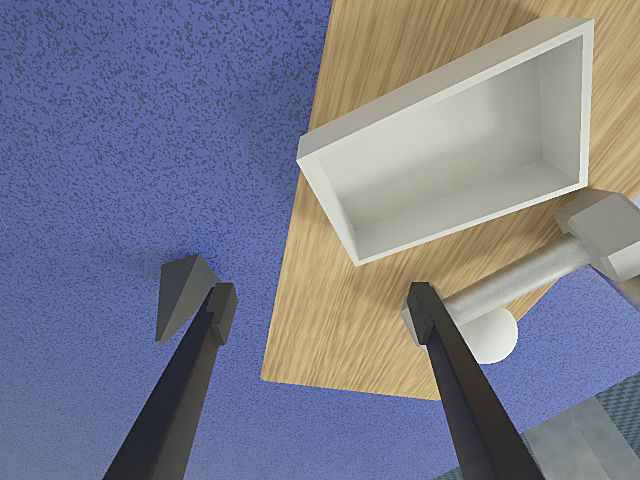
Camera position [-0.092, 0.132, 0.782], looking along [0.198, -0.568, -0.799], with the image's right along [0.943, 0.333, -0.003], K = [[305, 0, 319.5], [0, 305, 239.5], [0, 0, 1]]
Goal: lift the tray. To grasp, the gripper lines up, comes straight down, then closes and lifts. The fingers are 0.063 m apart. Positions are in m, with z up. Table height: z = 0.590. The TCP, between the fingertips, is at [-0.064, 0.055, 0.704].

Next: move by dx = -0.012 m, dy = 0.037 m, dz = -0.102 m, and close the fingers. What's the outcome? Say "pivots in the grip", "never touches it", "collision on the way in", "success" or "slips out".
collision on the way in

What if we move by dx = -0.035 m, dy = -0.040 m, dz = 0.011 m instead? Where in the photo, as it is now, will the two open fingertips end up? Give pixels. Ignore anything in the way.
[123, 358] and [284, 358]

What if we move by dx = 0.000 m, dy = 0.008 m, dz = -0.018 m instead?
[250, 245] and [407, 244]

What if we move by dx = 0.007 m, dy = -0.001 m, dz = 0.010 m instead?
[248, 319] and [431, 319]
